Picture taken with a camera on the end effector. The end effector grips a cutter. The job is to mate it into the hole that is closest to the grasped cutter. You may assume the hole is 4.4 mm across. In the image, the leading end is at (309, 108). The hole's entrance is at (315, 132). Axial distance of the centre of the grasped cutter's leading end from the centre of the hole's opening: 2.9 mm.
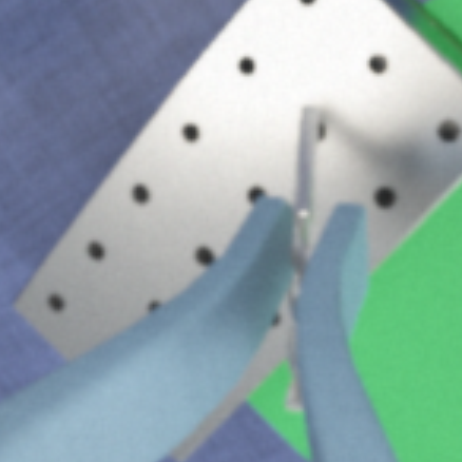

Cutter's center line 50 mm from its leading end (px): (299, 338)
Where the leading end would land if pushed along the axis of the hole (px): (313, 105)
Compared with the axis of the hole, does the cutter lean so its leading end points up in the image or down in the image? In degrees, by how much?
Up, 28.6 degrees
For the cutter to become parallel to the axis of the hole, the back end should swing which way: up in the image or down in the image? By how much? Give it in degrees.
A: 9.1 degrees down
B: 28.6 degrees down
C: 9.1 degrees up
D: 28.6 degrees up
D
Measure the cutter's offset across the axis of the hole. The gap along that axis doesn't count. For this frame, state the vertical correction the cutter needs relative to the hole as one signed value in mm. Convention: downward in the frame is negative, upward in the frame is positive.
-4.9 mm
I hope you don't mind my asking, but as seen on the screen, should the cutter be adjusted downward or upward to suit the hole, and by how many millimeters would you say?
Downward, 4.9 mm
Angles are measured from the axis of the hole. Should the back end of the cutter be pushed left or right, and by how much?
Left, 9.8°
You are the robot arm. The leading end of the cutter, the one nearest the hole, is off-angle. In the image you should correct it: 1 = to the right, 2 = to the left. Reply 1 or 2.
1
